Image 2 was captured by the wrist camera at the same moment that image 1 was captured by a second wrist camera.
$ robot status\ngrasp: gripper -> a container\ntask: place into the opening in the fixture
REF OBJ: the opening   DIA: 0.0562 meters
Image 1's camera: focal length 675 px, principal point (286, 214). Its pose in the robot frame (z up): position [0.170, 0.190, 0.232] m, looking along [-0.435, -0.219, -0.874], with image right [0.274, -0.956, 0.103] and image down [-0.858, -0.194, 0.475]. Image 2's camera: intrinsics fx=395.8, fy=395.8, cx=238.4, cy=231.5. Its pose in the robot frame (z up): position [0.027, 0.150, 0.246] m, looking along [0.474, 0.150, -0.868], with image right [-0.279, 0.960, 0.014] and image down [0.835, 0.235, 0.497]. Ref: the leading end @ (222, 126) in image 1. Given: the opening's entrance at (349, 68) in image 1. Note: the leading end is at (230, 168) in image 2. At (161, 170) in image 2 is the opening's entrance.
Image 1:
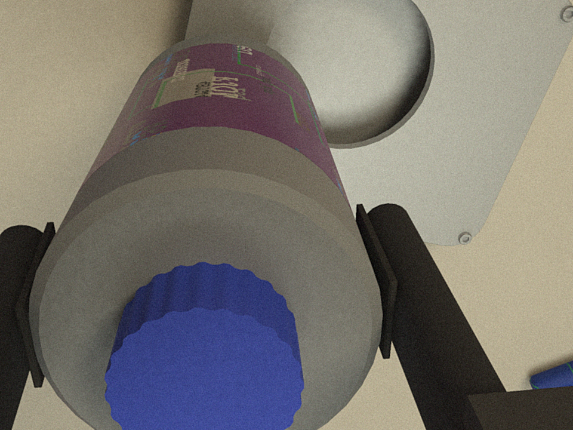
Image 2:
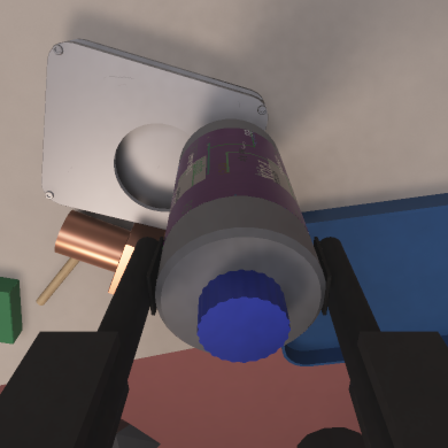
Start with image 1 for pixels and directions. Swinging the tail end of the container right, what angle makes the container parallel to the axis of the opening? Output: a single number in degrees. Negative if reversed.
1

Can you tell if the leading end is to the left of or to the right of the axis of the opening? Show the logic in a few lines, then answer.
Leading end at (222, 126), opening at (349, 68)
Gap along the axis ≈ 22.3 mm
Pushed straight in, it lands at (221, 101)
Its miss has a component of 132.3 px left
Scale that way ≈ 3.1 px/mm
Offset = 132.3 / 3.1 = 42.7 mm
So: left

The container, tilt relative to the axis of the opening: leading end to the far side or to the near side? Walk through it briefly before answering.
Leading end at (222, 126)
50 mm back along its center line: (218, 194)
If it were straight, that would be at (227, 204)
The difference has a component of 12.5 px to the near side
At about 3.93 px/mm, that's 12.5 / 3.93 = 3.2 mm
Its tail end leans asin(3.2 / 50) = 4° that way, so its leading end points to the far side
So: far side
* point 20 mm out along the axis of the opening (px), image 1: (362, 87)
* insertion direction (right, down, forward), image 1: [-0.10, -0.48, 0.87]
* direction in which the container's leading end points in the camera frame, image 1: [-0.06, -0.43, 0.90]
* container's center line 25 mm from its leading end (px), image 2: (232, 188)
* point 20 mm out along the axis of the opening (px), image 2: (155, 183)
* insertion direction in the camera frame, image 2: [-0.01, -0.50, 0.87]
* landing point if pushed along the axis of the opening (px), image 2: (230, 154)

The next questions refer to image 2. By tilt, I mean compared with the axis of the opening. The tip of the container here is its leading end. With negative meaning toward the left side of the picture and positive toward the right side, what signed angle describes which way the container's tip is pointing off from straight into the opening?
-3°

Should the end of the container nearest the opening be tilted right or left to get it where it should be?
right
